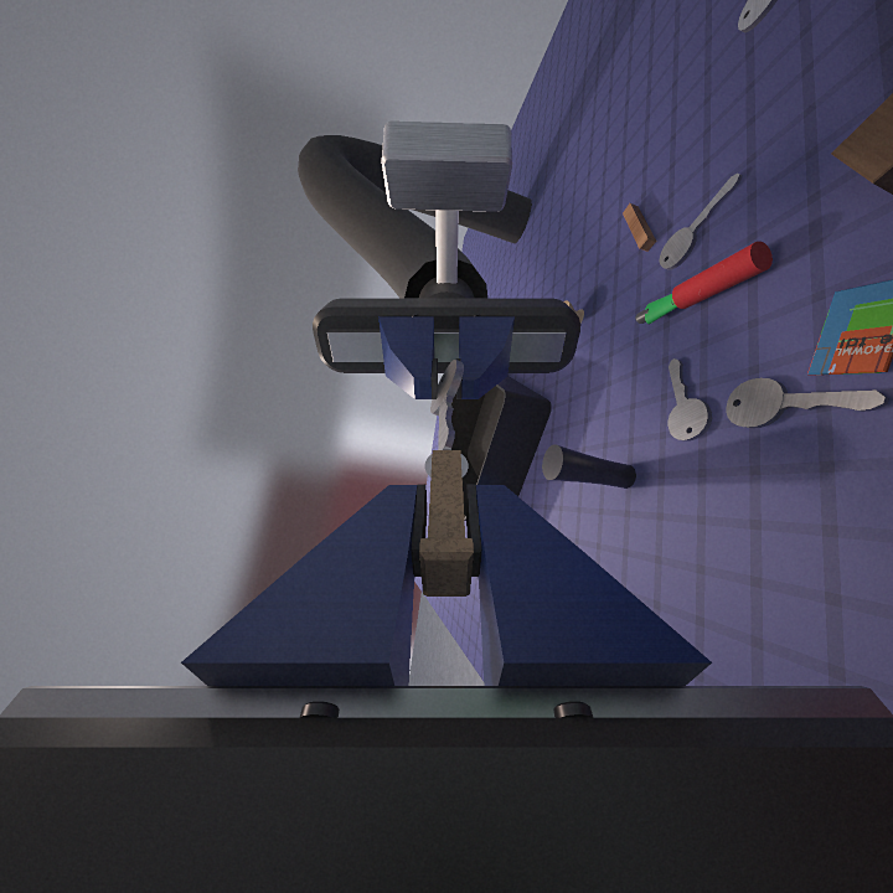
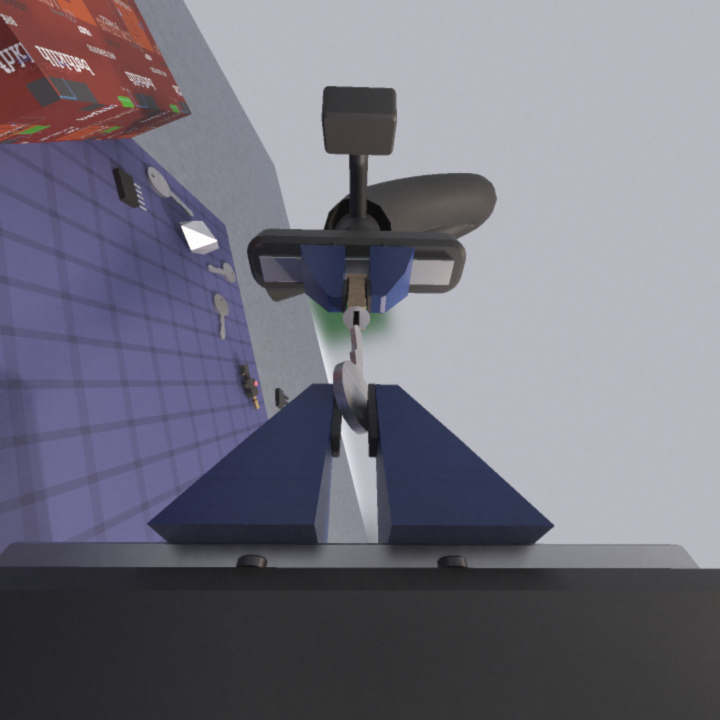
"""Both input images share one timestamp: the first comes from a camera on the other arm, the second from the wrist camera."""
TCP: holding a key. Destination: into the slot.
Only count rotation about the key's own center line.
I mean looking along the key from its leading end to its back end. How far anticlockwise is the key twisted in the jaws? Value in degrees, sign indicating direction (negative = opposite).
-28

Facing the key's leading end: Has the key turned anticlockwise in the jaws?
No

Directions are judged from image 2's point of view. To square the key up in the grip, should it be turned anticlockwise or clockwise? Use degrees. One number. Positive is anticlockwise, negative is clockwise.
-28

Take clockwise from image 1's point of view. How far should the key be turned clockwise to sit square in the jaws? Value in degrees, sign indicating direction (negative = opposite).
-28
